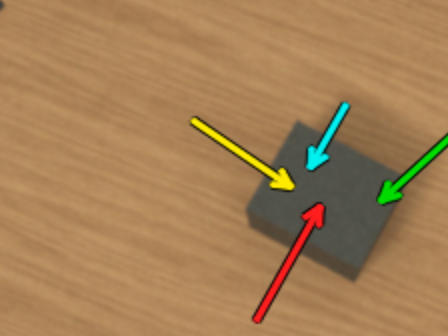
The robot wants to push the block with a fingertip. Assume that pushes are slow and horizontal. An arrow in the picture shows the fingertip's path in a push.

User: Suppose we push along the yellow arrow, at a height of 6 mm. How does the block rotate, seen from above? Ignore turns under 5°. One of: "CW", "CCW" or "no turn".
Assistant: no turn
